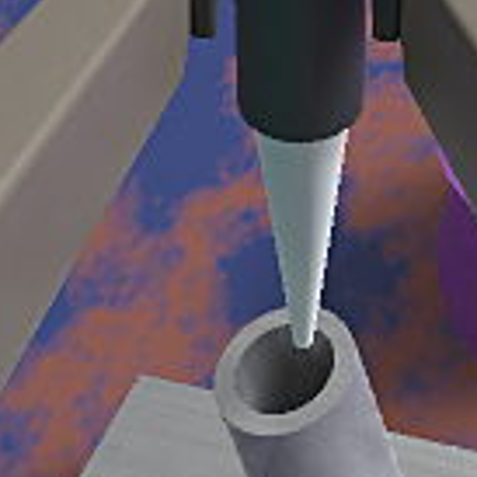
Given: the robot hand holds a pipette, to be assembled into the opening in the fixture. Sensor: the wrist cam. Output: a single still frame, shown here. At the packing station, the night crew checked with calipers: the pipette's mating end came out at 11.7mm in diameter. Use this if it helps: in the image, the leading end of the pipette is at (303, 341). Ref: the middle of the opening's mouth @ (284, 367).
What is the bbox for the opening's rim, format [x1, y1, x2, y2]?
[234, 323, 334, 414]

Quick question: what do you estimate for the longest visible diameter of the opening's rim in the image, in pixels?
108 px

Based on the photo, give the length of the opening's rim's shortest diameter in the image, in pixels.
83 px

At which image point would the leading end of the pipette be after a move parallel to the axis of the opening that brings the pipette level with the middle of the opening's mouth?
(311, 363)

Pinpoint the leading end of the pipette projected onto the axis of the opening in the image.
(276, 345)

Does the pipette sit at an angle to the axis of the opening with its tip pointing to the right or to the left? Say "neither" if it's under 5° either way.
left

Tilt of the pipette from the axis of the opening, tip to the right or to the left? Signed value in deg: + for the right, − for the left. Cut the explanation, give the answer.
-14

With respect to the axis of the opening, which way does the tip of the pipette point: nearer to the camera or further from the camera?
further

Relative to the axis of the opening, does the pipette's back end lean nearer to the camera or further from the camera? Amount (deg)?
nearer, 5°

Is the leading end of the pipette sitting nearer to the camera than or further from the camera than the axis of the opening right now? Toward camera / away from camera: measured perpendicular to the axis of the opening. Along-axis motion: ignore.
nearer

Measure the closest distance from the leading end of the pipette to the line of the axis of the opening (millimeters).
3.6 mm
